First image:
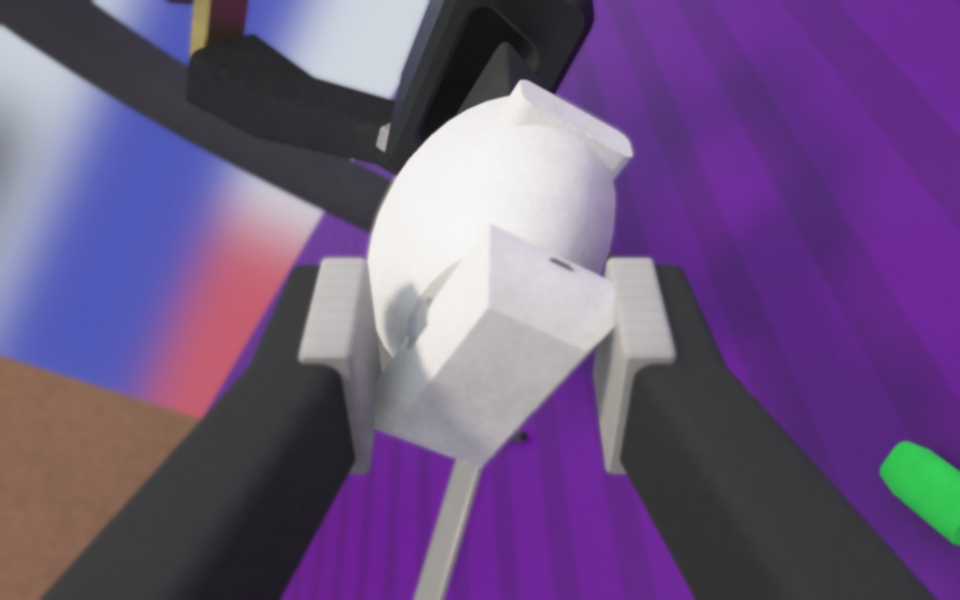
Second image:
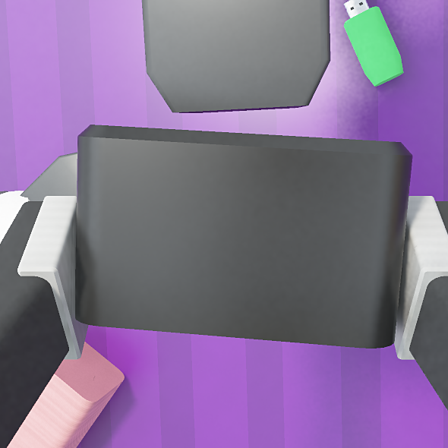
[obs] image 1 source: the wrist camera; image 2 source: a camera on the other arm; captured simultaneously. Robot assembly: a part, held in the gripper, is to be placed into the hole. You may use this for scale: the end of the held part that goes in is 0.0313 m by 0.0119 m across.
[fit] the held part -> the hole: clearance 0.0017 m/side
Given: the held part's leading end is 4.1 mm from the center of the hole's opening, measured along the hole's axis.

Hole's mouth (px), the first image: (477, 92)
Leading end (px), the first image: (487, 105)
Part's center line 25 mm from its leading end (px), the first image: (487, 170)
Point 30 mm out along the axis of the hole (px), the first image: (470, 182)
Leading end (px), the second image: (243, 109)
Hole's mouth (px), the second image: (244, 133)
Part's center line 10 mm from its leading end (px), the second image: (240, 51)
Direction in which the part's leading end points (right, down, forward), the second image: [0.04, 0.99, 0.15]
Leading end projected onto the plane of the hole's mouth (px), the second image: (242, 133)
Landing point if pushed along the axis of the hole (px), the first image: (488, 94)
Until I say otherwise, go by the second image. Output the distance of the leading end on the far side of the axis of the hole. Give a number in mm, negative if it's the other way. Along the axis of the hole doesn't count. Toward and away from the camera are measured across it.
2
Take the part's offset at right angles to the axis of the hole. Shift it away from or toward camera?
Toward
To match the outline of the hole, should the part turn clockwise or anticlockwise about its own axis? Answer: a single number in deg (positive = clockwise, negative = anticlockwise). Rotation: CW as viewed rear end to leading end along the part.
-7
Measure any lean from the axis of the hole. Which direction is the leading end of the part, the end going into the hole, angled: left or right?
right
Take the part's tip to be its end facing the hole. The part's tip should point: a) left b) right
a
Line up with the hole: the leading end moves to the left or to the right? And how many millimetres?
0 mm
